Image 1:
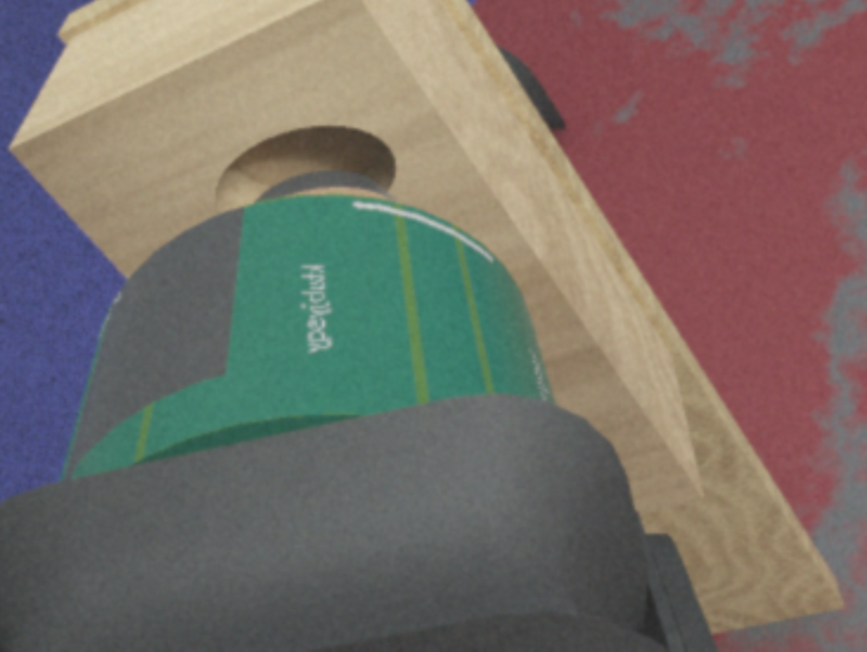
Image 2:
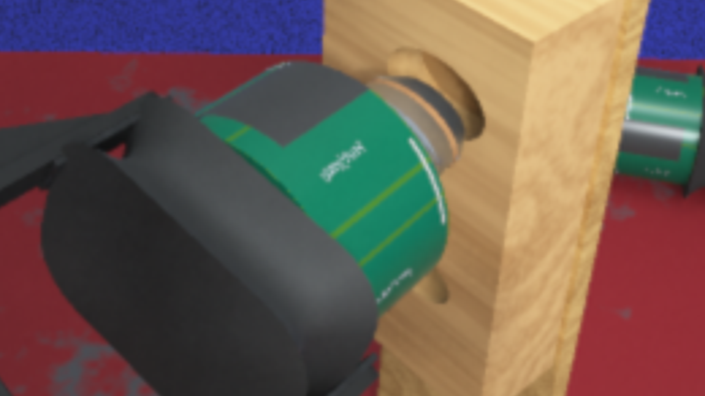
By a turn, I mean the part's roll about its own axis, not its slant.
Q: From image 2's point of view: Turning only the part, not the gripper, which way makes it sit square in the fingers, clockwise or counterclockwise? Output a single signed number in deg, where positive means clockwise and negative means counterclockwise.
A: 15.3
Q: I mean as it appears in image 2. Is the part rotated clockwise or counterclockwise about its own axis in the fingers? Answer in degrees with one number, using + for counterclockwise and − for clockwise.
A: 15.3
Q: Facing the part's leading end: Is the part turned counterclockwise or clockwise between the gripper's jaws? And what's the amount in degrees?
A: clockwise, 15.3°
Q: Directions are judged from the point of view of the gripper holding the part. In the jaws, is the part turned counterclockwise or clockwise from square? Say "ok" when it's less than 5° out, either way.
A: counterclockwise
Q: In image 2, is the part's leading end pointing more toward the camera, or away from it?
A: away
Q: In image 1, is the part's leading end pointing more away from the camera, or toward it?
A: away
